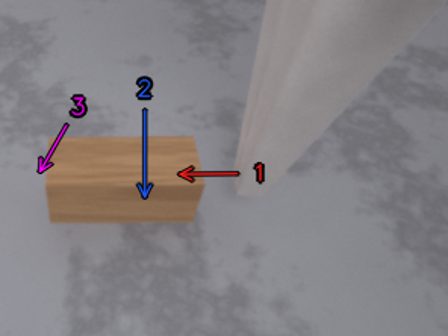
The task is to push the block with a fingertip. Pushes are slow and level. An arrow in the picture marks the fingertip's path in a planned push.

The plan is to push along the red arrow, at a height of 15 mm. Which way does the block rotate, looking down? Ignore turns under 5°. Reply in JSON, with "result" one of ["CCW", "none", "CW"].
{"result": "none"}
